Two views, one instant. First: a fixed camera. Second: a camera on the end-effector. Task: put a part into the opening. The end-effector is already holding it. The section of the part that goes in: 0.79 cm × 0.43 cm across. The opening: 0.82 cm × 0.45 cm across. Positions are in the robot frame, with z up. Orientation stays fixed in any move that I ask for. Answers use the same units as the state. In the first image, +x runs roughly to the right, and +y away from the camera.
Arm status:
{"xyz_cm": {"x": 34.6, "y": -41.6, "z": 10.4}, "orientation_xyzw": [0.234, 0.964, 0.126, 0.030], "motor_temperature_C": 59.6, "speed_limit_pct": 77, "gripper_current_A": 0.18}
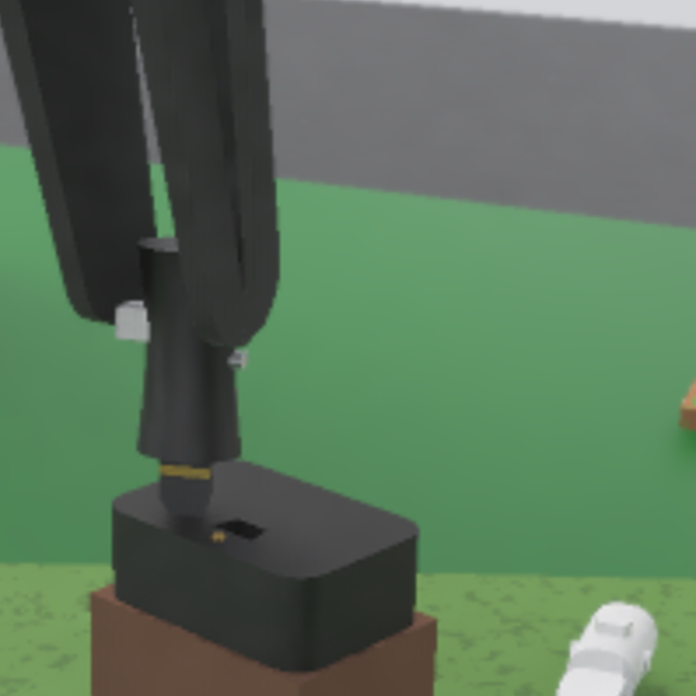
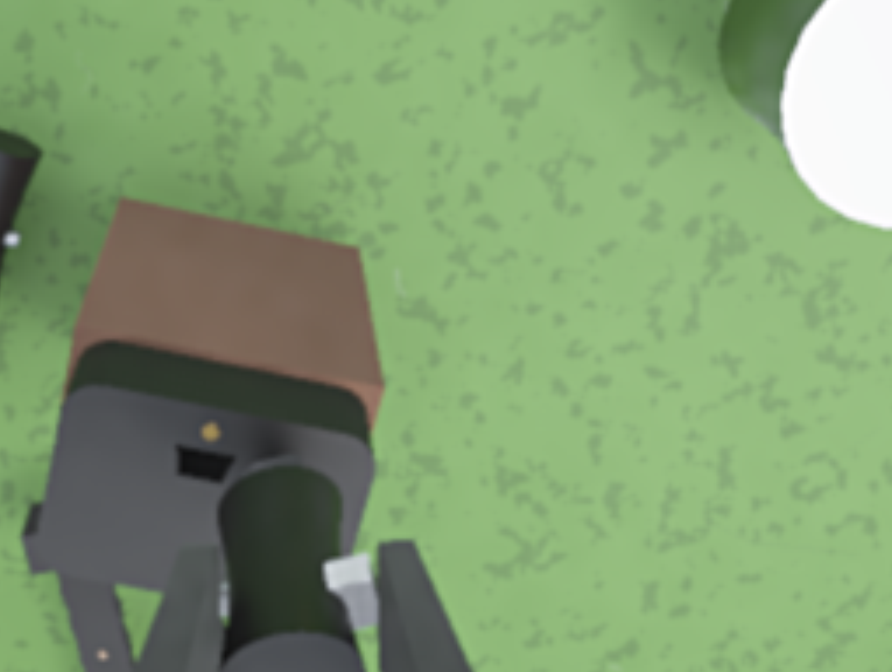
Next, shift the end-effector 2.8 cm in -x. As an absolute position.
{"x": 31.8, "y": -41.6, "z": 10.4}

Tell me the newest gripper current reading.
0.18 A
